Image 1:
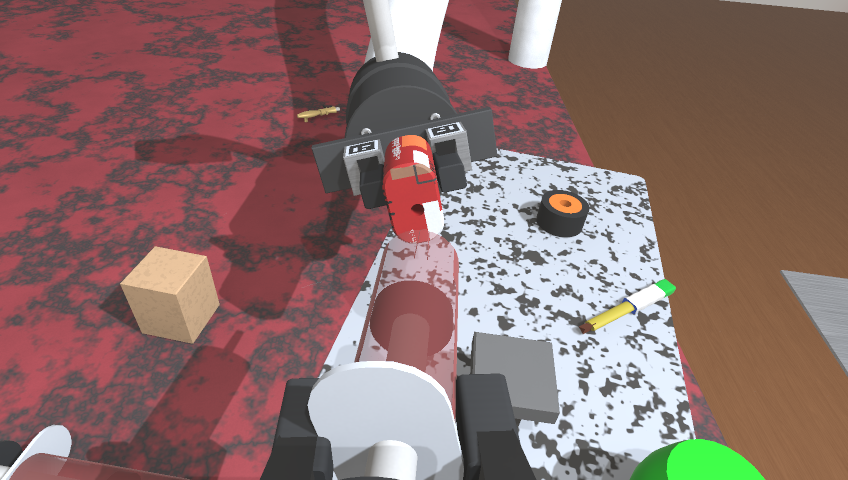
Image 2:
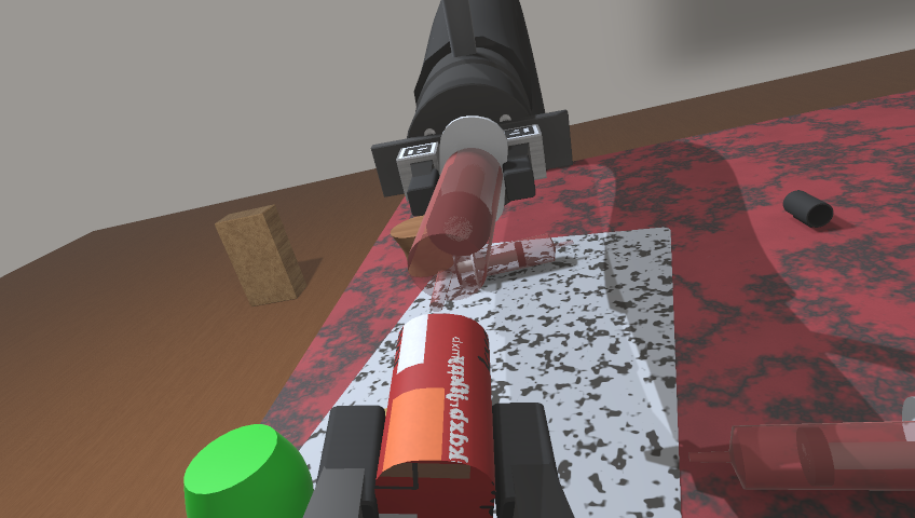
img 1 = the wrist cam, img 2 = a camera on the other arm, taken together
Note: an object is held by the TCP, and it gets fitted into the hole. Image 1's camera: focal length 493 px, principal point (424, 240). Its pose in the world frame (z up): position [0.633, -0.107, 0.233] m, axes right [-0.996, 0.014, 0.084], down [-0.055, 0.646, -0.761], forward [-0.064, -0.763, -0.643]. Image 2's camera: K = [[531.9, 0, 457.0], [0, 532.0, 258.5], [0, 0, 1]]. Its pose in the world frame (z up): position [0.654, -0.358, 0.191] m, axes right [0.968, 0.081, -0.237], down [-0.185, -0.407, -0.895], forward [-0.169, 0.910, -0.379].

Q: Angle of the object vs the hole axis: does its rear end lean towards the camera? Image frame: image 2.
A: no
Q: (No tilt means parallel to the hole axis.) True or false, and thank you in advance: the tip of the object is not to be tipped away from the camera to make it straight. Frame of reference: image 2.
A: False
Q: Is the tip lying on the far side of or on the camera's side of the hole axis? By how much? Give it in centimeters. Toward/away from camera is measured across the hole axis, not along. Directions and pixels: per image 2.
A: camera's side, 0.1 cm
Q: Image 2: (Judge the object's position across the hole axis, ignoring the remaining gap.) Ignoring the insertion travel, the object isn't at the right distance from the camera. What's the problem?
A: It's too close to the camera.
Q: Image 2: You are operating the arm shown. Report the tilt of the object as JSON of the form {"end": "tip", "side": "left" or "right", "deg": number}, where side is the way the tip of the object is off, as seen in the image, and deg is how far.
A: {"end": "tip", "side": "left", "deg": 7}
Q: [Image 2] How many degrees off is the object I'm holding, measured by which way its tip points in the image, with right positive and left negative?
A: -7°
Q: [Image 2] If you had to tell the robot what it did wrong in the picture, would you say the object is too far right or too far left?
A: I'd say it's too far left.
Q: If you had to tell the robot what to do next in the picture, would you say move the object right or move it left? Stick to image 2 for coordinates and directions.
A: I'd say move it right.
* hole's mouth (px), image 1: (417, 210)
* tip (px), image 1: (424, 233)
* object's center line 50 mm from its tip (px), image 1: (410, 334)
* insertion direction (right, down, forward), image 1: [-0.04, -0.47, 0.88]
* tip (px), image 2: (436, 306)
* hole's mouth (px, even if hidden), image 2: (439, 370)
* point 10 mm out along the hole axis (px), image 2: (441, 340)
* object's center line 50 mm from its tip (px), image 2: (461, 216)
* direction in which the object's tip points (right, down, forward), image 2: [-0.14, 0.55, -0.83]
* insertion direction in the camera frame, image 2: [-0.02, 0.58, -0.81]
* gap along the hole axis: 2.1 cm
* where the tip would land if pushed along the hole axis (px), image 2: (431, 367)
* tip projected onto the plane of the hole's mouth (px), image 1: (421, 206)
